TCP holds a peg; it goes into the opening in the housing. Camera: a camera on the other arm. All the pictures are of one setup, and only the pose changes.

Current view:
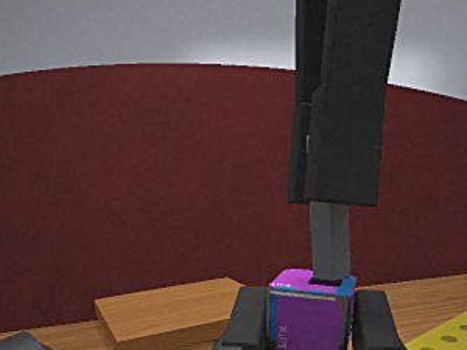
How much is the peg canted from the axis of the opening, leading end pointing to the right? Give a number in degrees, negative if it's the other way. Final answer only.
+7
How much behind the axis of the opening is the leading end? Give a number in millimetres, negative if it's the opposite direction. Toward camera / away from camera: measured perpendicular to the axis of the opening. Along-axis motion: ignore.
-0.7
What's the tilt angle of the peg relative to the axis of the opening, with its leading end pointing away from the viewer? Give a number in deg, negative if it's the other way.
-6

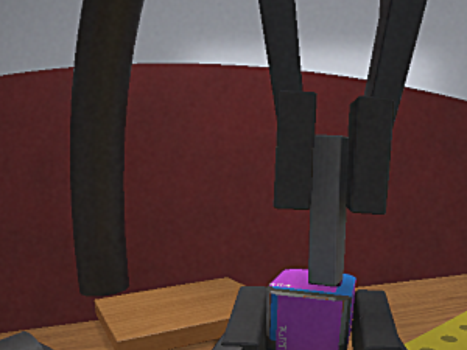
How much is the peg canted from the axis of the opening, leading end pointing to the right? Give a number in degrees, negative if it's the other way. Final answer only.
+2
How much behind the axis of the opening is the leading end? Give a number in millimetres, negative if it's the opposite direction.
-1.9
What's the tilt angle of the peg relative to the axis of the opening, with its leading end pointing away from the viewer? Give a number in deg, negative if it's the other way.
+2

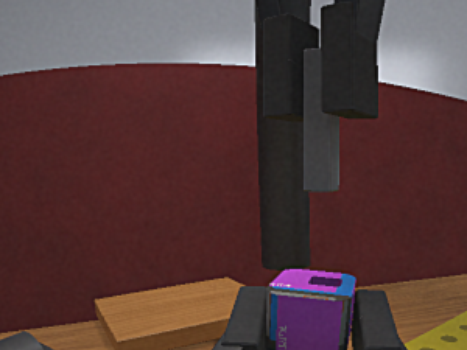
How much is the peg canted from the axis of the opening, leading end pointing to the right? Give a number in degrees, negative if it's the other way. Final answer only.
+4
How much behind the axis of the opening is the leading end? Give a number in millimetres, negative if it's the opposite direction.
+3.0
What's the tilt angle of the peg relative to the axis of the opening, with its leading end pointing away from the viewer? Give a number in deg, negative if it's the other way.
0

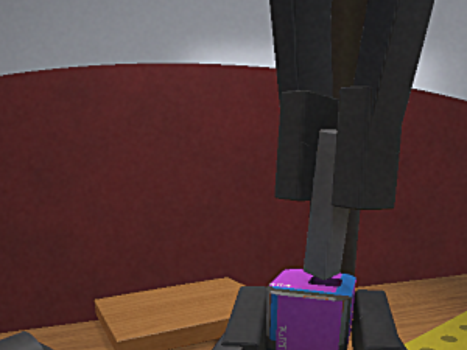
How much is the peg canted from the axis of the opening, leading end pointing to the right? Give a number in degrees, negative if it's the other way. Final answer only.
-3
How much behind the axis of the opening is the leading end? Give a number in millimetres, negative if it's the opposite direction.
+1.9
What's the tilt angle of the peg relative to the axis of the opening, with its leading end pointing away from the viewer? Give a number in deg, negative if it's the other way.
+9

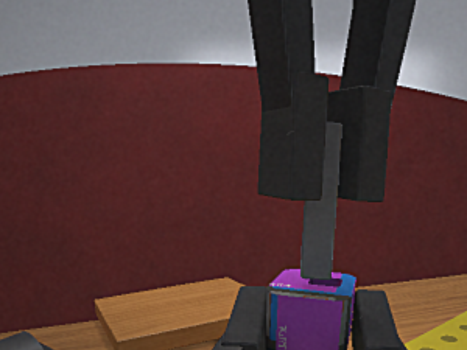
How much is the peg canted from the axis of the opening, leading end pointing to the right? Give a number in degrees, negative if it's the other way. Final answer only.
0
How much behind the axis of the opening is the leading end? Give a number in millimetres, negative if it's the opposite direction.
-7.6
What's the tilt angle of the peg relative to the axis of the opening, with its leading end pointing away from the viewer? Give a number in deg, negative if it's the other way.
0

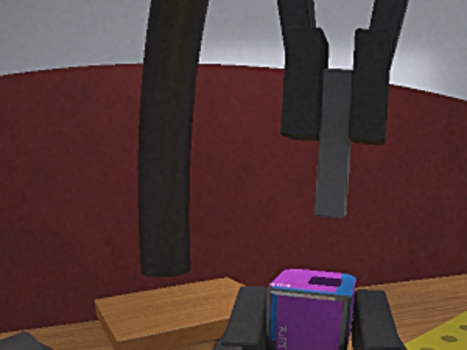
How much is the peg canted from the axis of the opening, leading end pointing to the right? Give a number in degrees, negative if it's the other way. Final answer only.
0
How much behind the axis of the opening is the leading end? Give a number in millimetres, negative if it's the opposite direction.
0.0
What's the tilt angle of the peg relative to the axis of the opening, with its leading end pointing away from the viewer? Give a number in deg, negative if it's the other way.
0

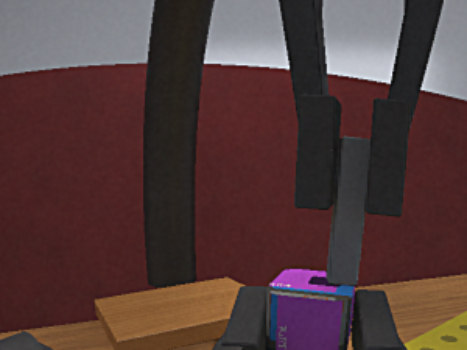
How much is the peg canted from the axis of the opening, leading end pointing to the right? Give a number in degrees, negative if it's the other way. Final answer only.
-1
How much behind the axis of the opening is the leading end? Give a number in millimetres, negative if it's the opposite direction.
-0.4
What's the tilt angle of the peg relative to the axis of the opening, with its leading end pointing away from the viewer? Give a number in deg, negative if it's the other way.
-1
